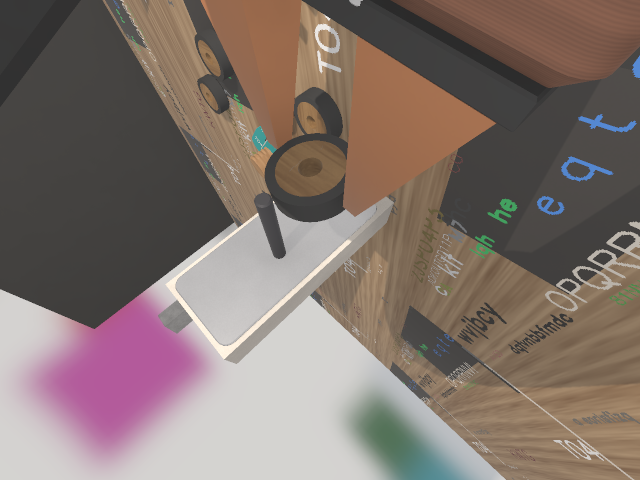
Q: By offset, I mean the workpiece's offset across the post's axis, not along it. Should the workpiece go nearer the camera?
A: No

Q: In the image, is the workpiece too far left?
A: No

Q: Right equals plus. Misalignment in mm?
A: 24 mm

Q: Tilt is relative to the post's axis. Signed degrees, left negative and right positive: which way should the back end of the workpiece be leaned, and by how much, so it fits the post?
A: +7°

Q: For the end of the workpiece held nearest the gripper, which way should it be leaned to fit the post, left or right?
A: right

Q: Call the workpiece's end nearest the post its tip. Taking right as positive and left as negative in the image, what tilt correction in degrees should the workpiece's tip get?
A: -7°

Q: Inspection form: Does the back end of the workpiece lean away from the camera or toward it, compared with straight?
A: The back end leans 3° away from the camera.

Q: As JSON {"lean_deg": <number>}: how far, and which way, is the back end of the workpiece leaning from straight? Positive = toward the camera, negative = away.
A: {"lean_deg": -3}

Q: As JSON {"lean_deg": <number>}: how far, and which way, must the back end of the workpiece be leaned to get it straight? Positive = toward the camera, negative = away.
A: {"lean_deg": 3}
